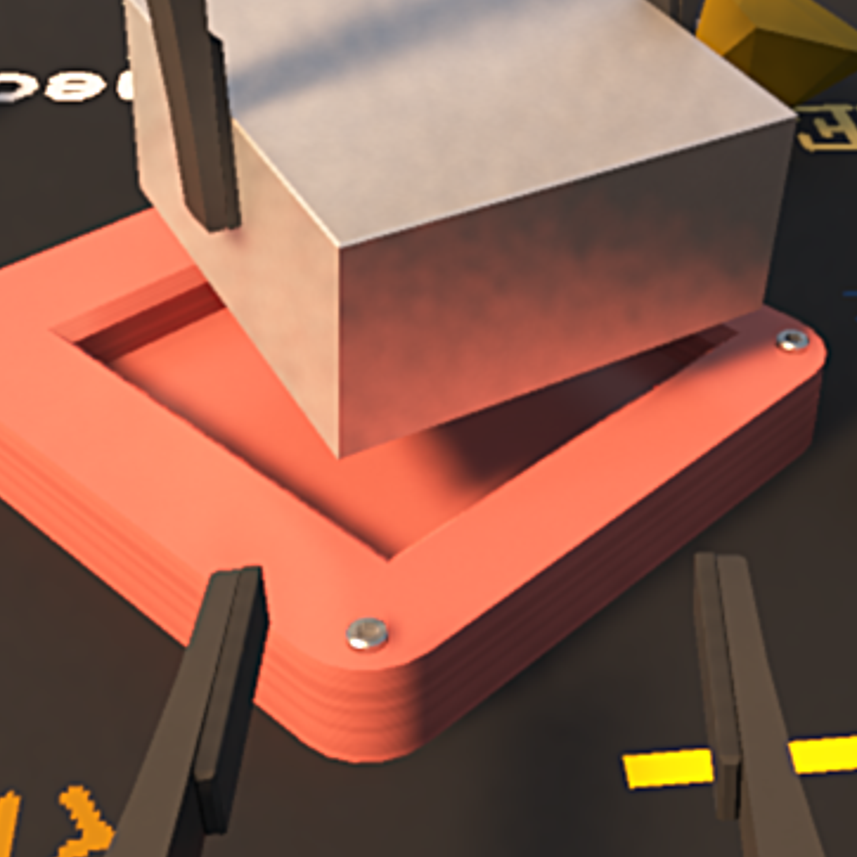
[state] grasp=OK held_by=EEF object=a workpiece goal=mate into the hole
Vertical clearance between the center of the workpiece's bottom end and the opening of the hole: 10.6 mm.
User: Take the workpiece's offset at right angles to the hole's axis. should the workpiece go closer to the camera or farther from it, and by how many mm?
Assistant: closer to the camera, 2.8 mm

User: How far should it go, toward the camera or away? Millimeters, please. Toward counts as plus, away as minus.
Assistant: +2.8 mm

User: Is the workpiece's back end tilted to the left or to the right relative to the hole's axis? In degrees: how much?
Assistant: right, 1 degree

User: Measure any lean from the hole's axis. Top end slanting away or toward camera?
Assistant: toward

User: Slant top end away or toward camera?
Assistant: away

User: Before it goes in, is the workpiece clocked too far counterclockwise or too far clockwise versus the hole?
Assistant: clockwise

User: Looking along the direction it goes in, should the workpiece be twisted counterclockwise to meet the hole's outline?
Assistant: Yes.

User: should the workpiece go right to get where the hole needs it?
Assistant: no

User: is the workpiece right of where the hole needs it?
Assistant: yes

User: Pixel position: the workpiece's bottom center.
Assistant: [443, 248]

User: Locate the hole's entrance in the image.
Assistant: [400, 330]

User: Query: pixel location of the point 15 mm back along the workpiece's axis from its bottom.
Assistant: [448, 147]

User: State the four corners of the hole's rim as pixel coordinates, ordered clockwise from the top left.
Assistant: [71, 329], [408, 178], [718, 332], [389, 545]

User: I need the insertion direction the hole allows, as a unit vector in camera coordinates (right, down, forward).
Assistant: [-0.05, 0.86, 0.50]

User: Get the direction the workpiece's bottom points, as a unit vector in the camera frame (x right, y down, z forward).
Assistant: [-0.09, 0.81, 0.58]

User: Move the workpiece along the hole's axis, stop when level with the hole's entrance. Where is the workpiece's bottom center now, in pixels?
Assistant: [443, 318]

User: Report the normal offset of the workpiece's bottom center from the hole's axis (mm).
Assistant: 6.1 mm
